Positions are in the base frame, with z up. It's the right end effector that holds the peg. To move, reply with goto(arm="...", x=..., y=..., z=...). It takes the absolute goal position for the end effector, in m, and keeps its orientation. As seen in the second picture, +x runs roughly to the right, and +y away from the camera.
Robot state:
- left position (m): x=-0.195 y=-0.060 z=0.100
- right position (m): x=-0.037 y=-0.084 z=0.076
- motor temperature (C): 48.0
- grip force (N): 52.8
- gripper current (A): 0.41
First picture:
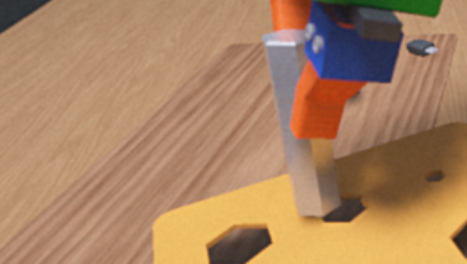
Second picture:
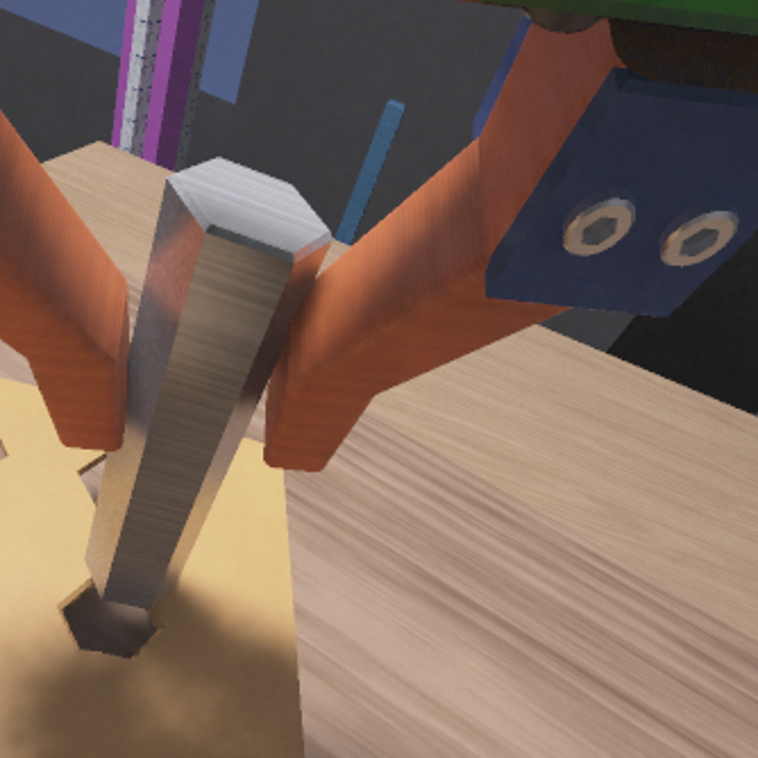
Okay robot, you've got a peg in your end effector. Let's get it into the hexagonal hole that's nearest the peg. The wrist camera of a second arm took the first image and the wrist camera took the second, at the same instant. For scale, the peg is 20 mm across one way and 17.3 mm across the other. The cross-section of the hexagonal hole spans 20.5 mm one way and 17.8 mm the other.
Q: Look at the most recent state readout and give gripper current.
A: 0.41 A

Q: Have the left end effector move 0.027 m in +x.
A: goto(arm="left", x=-0.168, y=-0.060, z=0.100)

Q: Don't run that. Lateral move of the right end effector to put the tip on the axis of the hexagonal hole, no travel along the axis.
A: goto(arm="right", x=-0.039, y=-0.094, z=0.076)
